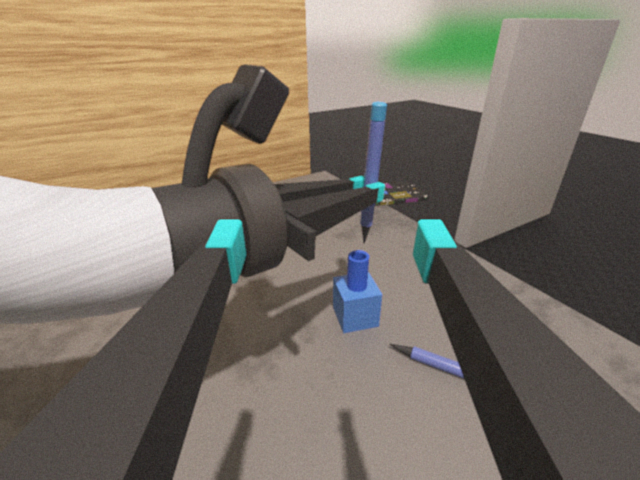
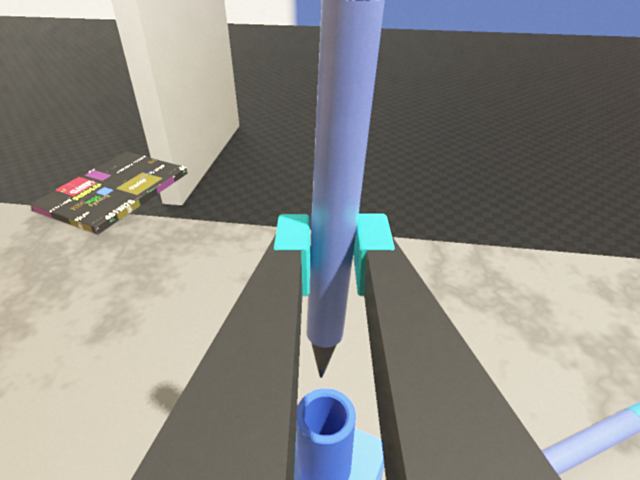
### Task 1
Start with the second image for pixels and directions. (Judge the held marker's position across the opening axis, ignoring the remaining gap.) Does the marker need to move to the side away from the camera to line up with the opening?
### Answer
No
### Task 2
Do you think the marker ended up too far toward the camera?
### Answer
No
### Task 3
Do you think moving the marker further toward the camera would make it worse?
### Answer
No
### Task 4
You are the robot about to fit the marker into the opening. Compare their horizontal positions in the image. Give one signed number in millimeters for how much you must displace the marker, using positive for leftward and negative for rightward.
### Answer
-2 mm
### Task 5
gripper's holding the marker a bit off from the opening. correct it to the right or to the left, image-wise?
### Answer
to the right
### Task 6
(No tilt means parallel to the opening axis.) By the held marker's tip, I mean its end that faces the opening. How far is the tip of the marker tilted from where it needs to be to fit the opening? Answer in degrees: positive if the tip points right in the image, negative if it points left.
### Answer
-3°
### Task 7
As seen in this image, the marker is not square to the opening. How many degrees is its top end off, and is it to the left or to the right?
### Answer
3 degrees, to the right
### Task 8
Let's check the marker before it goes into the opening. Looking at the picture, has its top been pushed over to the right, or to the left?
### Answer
Right
